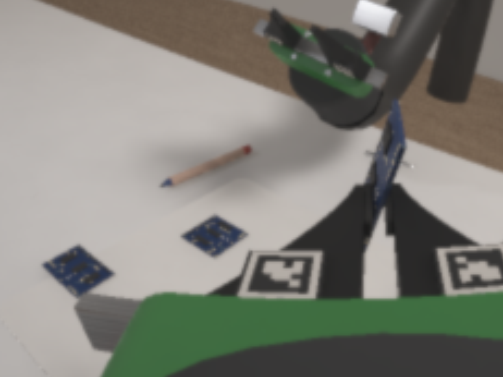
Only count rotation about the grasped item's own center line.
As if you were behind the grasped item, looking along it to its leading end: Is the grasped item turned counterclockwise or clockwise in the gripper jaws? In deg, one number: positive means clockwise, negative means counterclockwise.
+20
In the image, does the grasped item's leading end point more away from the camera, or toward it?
Away
